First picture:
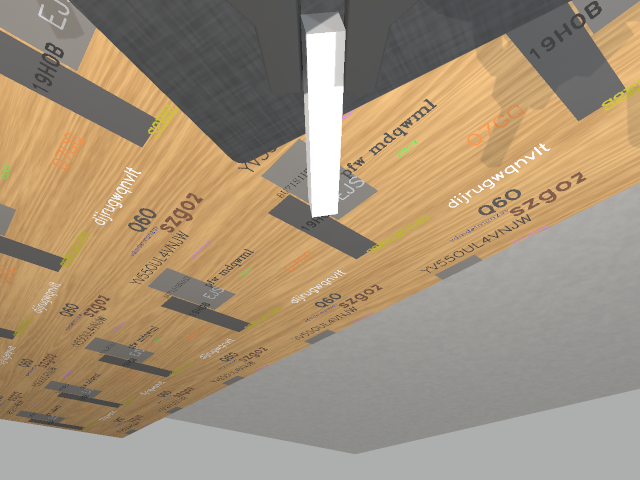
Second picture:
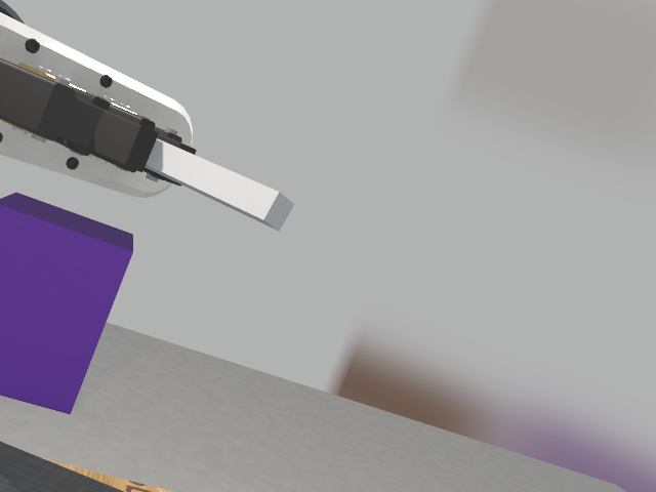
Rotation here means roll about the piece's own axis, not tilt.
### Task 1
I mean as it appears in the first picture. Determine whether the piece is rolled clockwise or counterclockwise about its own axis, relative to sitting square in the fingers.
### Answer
counterclockwise
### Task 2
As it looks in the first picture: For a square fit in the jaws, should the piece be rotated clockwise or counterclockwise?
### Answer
clockwise
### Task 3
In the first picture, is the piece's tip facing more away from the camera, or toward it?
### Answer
away
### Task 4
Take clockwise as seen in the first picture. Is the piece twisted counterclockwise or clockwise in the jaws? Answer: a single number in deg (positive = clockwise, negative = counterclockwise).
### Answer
-10
